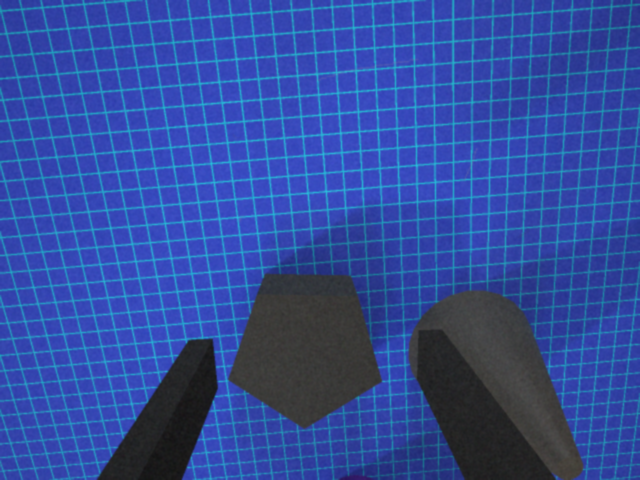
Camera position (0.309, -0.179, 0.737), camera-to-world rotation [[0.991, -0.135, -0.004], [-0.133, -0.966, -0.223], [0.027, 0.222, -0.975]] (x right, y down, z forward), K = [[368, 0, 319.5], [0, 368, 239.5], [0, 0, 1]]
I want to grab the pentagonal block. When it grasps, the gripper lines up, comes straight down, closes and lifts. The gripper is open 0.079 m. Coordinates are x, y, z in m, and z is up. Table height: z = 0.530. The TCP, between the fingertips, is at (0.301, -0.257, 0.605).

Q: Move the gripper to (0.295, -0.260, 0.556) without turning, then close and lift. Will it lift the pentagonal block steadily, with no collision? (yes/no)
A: yes

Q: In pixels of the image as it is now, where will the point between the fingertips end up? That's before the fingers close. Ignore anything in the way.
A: (305, 315)

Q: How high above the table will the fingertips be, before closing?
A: 0.026 m

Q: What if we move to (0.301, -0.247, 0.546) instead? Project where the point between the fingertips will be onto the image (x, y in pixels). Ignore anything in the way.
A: (312, 283)

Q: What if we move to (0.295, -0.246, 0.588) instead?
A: (301, 317)

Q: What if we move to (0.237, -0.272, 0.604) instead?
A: (168, 410)

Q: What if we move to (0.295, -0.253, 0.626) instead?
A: (300, 383)

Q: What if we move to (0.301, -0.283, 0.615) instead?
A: (326, 431)

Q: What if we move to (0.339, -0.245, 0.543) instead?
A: (381, 268)

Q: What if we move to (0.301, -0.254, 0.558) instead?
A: (314, 304)
